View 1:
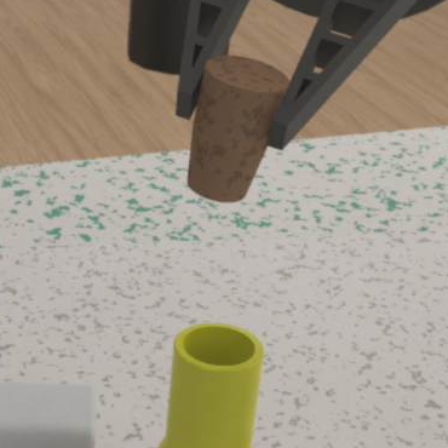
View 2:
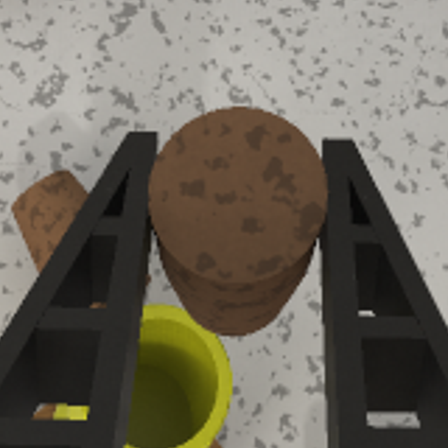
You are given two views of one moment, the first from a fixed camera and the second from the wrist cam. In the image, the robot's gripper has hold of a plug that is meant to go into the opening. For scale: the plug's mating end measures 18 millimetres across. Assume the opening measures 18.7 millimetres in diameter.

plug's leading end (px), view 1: (216, 187)
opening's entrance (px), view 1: (218, 345)
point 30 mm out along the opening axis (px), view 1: (230, 242)
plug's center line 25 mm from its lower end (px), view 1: (243, 89)
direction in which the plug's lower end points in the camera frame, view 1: [-0.17, 0.81, 0.56]
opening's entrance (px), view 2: (157, 382)
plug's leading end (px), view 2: (234, 276)
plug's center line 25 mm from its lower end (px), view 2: (237, 204)
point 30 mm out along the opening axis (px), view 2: (183, 330)
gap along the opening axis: 0.045 m
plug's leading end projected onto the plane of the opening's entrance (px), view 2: (185, 364)
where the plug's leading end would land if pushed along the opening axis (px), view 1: (200, 347)
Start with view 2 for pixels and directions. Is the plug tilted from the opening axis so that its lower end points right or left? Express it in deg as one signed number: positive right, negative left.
9
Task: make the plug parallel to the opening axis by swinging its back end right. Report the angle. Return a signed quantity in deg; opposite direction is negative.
9
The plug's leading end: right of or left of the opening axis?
right
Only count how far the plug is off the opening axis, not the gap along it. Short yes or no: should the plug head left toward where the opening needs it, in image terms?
Yes
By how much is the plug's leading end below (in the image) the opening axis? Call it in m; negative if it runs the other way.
-0.003
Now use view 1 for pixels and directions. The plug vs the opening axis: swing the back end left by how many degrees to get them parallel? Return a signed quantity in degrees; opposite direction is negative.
8
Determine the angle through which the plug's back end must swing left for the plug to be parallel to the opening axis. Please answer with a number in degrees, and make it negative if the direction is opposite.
8
